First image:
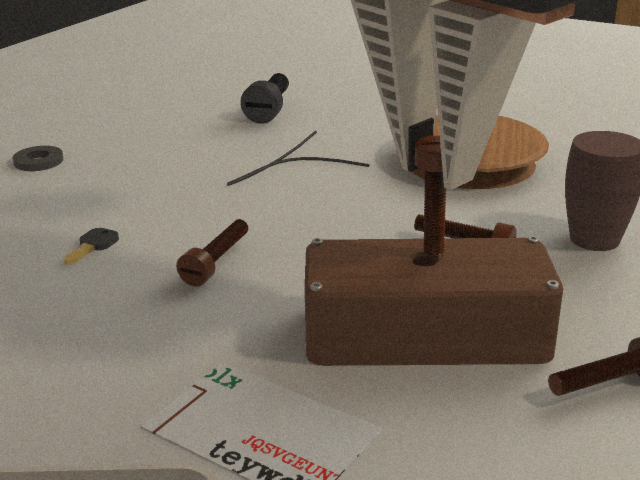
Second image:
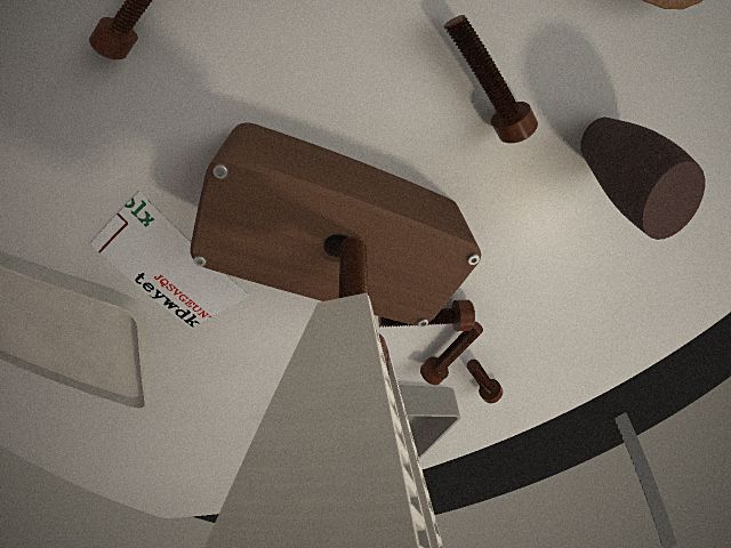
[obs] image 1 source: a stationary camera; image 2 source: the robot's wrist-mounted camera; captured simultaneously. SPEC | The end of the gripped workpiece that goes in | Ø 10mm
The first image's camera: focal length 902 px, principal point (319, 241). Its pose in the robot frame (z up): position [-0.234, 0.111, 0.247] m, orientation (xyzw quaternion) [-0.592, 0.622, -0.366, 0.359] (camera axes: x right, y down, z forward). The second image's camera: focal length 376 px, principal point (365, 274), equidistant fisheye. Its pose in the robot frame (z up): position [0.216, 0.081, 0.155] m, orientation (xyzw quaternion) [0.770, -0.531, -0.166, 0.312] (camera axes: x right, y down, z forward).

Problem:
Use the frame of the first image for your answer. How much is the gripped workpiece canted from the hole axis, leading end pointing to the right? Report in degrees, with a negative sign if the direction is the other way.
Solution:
1.4
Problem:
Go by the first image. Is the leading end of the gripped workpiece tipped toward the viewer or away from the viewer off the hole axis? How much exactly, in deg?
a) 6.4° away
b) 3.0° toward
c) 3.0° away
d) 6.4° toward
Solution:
c
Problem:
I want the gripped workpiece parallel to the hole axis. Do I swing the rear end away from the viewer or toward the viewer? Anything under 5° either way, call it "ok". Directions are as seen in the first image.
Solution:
ok
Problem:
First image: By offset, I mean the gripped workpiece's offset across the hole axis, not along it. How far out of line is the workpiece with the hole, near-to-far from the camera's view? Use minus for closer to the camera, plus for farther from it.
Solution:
+4.8 mm
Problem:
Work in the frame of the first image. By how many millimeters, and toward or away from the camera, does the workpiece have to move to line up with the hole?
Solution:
4.8 mm toward the camera.
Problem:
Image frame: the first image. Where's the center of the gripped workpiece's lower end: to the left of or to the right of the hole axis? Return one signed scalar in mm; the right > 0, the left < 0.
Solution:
4.4
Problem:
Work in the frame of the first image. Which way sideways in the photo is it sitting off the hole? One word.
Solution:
right
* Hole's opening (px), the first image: (424, 259)
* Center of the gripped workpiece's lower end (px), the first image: (433, 251)
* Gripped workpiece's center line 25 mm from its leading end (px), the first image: (434, 205)
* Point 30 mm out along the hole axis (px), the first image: (426, 201)
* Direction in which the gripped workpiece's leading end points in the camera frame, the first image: [0.04, 0.86, 0.51]
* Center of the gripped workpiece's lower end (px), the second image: (353, 246)
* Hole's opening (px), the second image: (337, 248)
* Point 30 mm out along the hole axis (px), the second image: (338, 303)
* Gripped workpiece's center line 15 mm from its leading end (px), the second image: (353, 273)
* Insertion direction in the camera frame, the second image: [-0.08, -0.66, 0.75]
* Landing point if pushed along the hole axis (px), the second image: (353, 244)
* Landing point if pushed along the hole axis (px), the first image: (433, 254)
